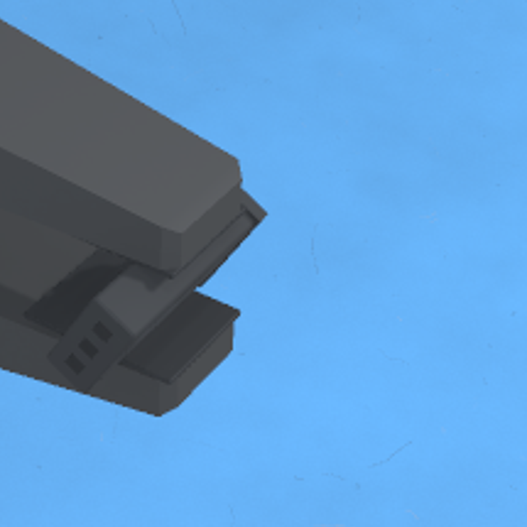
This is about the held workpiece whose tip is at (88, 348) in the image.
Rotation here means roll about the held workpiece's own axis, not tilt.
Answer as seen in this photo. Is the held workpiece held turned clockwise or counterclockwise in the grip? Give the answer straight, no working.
clockwise

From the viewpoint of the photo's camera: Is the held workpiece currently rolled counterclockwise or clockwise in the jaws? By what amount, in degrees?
clockwise, 30 degrees

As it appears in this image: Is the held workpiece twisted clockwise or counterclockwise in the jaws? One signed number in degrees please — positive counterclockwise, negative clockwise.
-30
